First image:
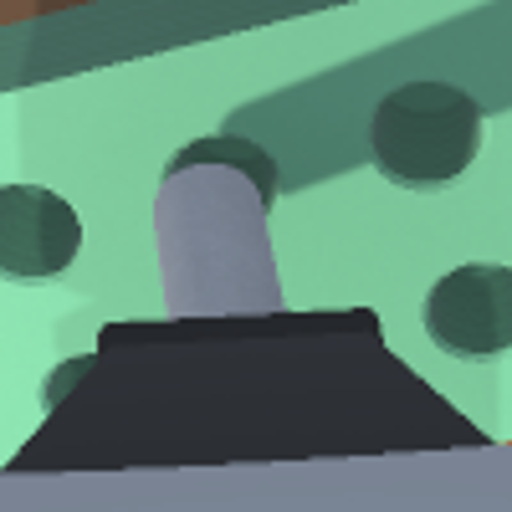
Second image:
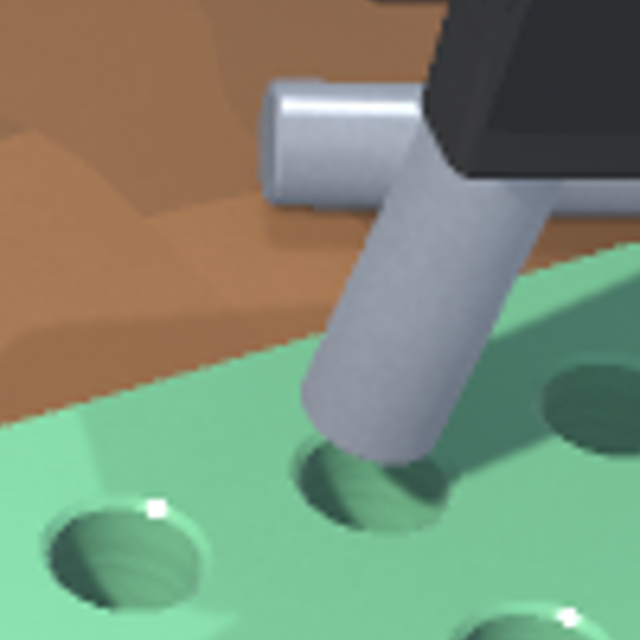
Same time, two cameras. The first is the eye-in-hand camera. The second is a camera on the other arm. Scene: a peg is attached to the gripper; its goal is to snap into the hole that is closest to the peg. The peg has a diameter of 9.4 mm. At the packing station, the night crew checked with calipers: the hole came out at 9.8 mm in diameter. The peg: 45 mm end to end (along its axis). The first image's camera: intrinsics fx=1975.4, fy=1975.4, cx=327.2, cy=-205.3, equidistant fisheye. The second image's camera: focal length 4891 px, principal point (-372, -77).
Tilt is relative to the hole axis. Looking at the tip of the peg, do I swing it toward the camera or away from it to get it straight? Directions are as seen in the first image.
Away
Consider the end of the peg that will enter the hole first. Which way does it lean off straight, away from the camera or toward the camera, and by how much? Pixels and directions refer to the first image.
Toward the camera, 4°
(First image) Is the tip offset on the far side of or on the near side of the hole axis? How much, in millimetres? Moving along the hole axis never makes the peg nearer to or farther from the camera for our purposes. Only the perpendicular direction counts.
0 mm
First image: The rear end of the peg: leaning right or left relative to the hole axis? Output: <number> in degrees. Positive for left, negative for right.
-12
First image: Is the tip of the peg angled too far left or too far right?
Too far left
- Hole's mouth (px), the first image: (223, 187)
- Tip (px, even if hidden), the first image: (206, 206)
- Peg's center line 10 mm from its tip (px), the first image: (218, 274)
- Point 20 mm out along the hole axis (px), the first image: (201, 304)
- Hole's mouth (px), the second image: (375, 477)
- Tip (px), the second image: (367, 414)
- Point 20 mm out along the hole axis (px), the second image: (414, 236)
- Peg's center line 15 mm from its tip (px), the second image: (446, 249)
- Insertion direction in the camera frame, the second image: [-0.03, 0.82, 0.57]
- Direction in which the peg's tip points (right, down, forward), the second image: [-0.23, 0.75, 0.62]
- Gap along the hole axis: 5 mm
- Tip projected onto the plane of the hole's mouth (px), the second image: (358, 471)
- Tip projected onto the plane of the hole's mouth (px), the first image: (211, 180)
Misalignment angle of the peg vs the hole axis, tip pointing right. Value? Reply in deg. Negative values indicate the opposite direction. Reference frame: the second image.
-12
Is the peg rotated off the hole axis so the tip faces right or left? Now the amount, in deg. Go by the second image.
12 degrees left
